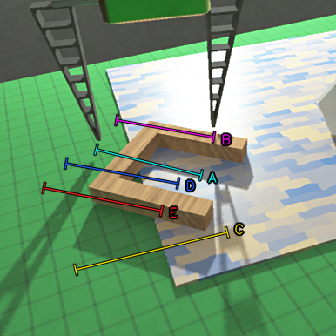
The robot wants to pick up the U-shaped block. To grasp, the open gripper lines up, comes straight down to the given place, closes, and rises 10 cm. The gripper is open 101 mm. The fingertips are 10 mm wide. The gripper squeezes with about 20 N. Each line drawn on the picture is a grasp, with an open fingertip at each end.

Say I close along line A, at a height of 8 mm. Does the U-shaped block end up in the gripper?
Yes
